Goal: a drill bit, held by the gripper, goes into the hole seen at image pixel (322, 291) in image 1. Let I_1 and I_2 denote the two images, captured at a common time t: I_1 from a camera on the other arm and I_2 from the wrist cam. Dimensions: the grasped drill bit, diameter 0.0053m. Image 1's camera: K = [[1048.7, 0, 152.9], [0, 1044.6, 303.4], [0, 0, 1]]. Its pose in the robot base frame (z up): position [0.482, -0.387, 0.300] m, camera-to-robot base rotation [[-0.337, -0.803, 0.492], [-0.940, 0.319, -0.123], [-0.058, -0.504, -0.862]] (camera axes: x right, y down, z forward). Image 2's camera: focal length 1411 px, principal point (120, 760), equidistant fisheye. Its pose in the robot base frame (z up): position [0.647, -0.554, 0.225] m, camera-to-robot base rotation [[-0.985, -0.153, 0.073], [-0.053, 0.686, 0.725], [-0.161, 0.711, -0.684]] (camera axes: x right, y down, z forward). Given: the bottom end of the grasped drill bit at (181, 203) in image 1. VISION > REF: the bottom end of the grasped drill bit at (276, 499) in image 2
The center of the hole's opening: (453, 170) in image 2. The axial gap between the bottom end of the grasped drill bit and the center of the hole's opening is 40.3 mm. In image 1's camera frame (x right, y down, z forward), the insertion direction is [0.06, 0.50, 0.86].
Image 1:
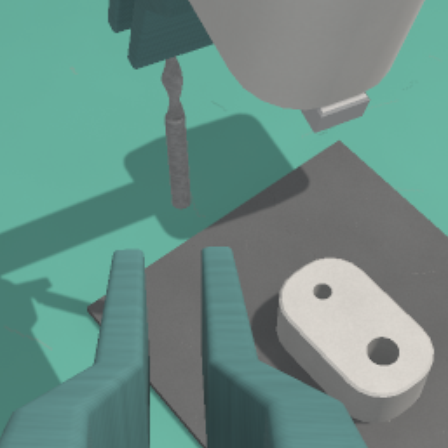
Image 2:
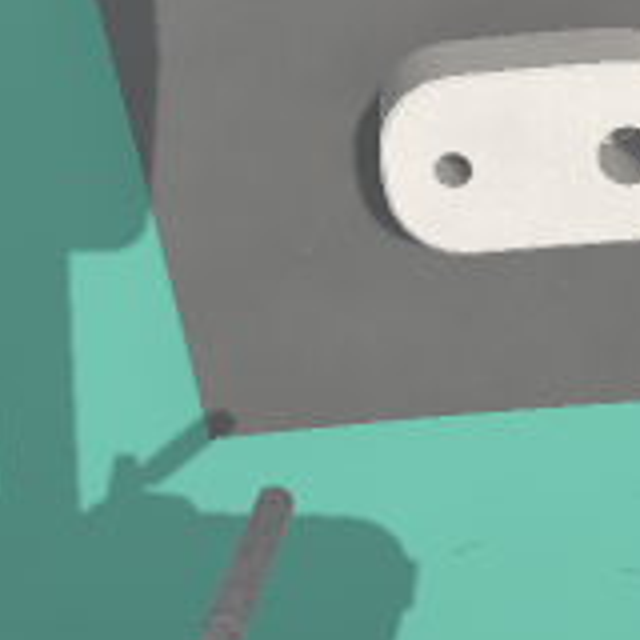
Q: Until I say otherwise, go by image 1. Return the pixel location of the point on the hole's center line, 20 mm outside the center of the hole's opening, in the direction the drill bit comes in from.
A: (328, 255)

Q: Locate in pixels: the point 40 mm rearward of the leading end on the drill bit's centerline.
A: (172, 91)

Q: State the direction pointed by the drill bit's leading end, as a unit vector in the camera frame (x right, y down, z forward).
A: [0.08, 0.62, 0.78]

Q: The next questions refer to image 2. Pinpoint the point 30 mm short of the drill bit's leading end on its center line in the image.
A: (225, 625)

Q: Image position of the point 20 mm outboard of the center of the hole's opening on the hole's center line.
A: (458, 223)

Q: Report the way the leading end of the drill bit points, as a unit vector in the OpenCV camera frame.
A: [0.29, -0.66, 0.69]

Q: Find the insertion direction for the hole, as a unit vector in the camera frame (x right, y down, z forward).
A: [0.16, -0.71, 0.68]

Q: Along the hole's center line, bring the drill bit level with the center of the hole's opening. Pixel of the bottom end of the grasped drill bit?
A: (294, 359)

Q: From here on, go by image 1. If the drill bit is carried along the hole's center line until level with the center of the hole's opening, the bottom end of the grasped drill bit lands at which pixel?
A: (186, 279)

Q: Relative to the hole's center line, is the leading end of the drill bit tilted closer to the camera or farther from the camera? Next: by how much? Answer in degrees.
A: closer, 8.0 deg

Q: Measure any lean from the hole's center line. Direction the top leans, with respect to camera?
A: Away from the camera.

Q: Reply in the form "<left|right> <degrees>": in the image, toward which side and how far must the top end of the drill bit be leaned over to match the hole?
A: right 1.7

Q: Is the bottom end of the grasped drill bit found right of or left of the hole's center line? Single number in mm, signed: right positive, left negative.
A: -42.0

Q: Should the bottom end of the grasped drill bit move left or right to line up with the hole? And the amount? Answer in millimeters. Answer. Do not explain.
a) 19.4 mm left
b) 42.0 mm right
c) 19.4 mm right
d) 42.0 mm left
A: b

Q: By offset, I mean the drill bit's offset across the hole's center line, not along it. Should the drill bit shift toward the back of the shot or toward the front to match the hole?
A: Toward the front

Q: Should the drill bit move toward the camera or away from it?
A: toward
